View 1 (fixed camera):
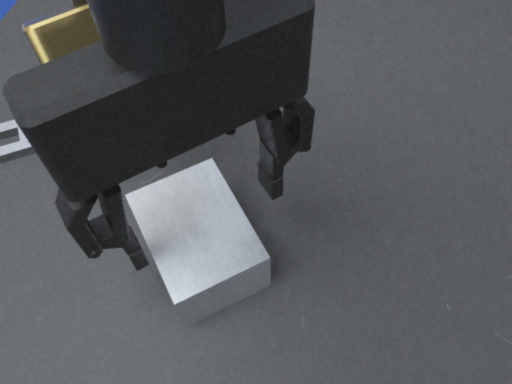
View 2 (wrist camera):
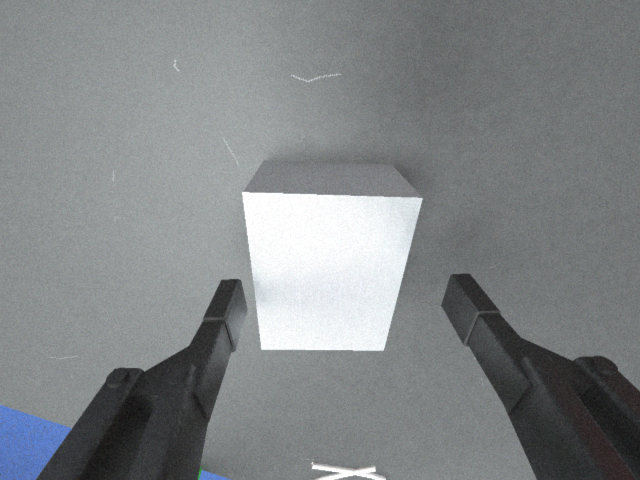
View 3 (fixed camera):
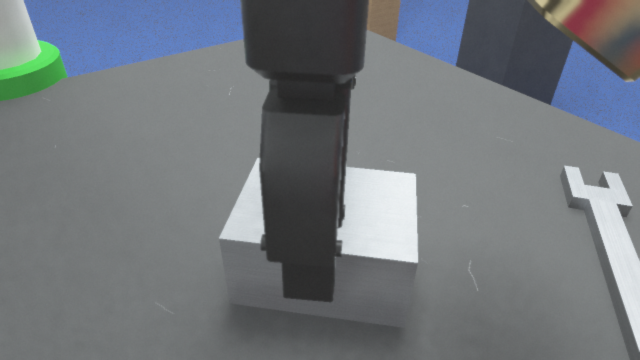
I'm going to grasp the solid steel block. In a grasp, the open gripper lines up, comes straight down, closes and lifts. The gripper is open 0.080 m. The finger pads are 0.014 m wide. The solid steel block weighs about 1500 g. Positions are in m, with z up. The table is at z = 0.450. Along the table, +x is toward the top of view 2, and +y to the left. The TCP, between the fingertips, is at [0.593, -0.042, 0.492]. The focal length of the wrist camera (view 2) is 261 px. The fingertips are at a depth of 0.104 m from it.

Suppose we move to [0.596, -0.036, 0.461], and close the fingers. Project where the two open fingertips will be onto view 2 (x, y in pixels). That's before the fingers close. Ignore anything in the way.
[248, 247] and [408, 243]

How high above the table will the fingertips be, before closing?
0.011 m

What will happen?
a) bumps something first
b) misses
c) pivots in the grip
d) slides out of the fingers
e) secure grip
e
